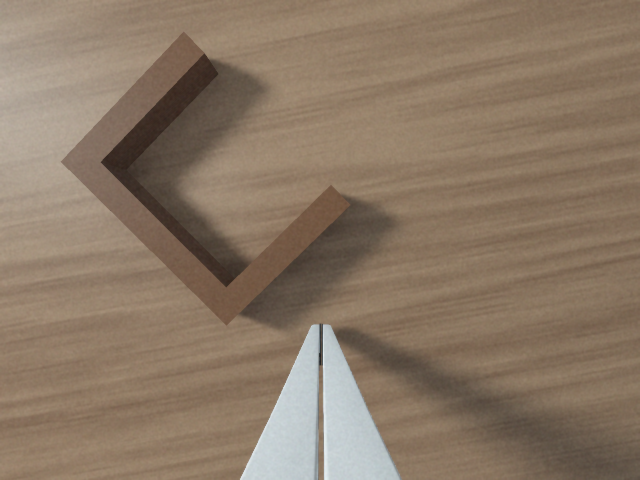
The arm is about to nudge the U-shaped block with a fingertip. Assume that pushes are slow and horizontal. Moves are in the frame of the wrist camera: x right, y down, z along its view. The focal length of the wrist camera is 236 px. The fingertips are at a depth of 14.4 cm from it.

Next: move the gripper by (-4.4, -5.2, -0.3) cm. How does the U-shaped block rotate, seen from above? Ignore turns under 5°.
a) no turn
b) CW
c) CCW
a

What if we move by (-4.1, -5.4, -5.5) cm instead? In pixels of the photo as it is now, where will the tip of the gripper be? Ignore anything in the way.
(214, 239)

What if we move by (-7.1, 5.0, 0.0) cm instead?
(205, 411)

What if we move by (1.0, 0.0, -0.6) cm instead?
(338, 332)

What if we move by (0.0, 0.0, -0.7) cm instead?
(321, 333)

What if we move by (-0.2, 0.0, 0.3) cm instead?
(317, 326)
